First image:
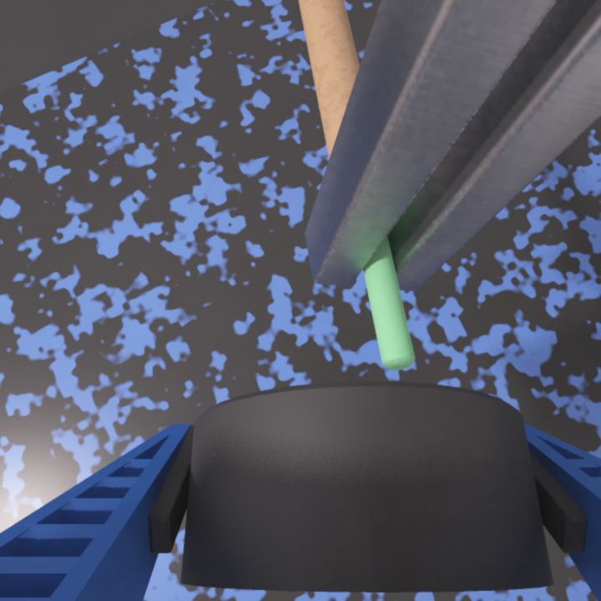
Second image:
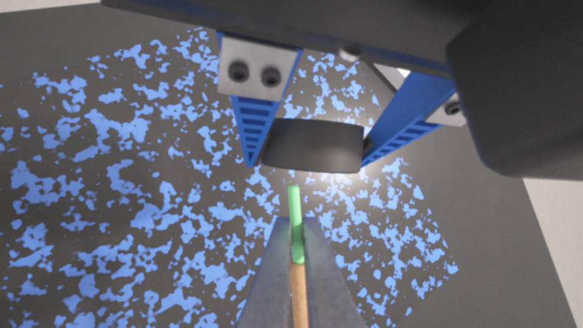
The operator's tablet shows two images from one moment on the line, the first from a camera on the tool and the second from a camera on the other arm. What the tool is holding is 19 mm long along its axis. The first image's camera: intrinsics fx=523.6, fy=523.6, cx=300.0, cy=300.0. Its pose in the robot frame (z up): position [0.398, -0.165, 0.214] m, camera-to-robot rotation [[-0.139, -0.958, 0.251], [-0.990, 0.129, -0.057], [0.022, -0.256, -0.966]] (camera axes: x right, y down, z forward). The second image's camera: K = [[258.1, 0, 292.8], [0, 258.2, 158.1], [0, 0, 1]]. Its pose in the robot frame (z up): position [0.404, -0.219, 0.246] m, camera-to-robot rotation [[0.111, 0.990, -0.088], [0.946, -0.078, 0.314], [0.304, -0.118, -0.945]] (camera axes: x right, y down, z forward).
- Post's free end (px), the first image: (400, 367)
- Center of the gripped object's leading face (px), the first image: (353, 425)
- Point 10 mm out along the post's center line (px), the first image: (414, 435)
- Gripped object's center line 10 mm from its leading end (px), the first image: (357, 500)
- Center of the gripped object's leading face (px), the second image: (309, 167)
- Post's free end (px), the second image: (293, 185)
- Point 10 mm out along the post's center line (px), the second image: (291, 163)
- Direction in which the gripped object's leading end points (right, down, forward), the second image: [-0.08, 1.00, 0.05]
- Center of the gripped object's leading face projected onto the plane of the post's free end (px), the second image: (311, 184)
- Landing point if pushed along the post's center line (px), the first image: (344, 374)
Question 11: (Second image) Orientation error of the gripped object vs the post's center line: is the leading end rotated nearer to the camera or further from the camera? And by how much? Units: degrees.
1° further
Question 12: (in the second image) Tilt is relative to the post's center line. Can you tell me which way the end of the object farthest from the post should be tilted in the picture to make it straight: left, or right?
Left
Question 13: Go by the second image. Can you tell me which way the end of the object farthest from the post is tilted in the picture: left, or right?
Right
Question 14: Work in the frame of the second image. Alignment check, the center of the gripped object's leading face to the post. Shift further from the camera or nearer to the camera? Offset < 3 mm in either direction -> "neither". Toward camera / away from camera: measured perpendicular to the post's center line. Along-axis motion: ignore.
neither
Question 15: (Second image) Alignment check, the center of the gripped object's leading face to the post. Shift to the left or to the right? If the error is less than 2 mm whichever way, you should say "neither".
Left
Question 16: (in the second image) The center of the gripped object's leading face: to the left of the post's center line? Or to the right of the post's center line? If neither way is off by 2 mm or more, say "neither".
Right
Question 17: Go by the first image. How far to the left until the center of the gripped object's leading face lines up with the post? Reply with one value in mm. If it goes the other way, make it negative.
-8.2
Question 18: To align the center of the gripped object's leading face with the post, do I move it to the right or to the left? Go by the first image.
Right
